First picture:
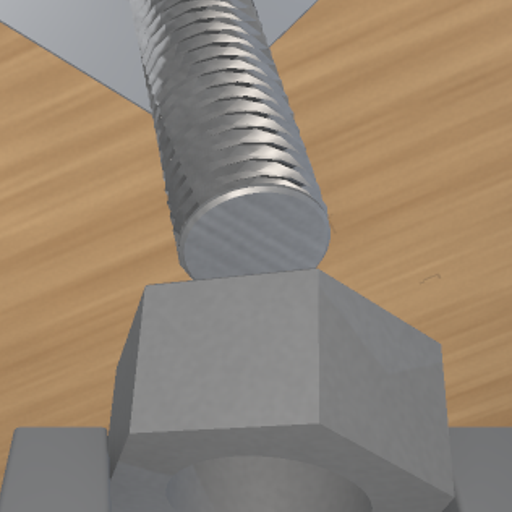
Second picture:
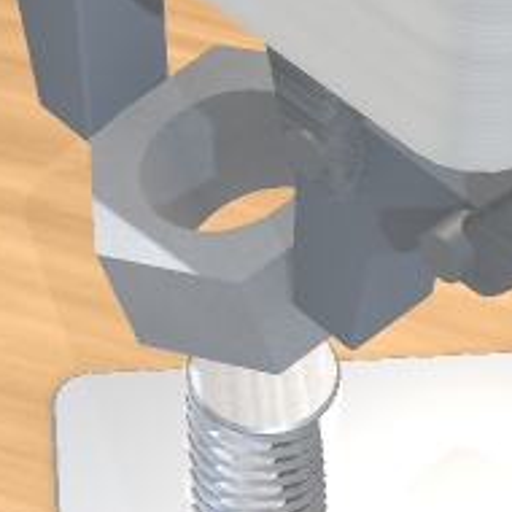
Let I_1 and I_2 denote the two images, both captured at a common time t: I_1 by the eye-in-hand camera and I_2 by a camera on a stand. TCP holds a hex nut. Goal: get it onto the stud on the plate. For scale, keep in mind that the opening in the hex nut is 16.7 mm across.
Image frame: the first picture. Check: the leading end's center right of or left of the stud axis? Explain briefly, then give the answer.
Leading end at [270, 353], stud at [255, 246]
Gap along the axis ≈ 14.8 mm
Pushed straight on, it lands at [241, 237]
Its miss has a component of 11.9 px left
Scale that way ≈ 10.04 px/mm
Offset = 11.9 / 10.04 = 1.2 mm
=> left
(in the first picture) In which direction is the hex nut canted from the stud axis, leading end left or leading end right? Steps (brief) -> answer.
Leading end at [270, 353]
10 mm back along its center line: [268, 460]
If it were straight, that would be at [294, 448]
The difference has a component of 29.0 px left
At about 12.06 px/mm, that's 29.0 / 12.06 = 2.4 mm
Its back end leans asin(2.4 / 10) = 14° that way, so its leading end points right
=> right
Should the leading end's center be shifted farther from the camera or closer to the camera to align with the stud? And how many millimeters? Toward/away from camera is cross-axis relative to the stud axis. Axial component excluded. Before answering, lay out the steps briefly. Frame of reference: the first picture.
The first picture: leading end at [270, 353], stud at [255, 246]
The second picture: leading end at [266, 255], stud at [263, 369]
Let g be the gap along the axis, d the offset away from the first picture's camera, and s the offset to the right in the first picture
s ≈ -1.2 mm
In the first picture it looks 9.4 mm out along the axis: 0.72 g + 0.7 d = 9.4
In the second picture it looks 10.7 mm out along the axis: 0.61 g - 0.69 d - 0.39 s = 10.7
Solving: g = 14.8 mm, d = -1.8 mm
=> farther, 1.8 mm
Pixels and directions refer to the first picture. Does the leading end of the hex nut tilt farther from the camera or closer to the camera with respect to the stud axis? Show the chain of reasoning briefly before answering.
If it were straight, the hex nut would be seen about 51° from end-on
It's seen about 60° from end-on
Its back end leans 60 - 51 = 9° farther from the camera, so its leading end points closer to the camera
=> closer
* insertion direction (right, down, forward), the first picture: [-0.05, -0.56, 0.83]
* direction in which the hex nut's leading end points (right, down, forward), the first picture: [0.14, -0.71, 0.69]
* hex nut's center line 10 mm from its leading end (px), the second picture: [238, 185]
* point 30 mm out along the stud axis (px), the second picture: [272, 160]
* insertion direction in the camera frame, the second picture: [-0.01, 0.54, 0.84]
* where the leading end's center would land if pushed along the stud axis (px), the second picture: [261, 352]
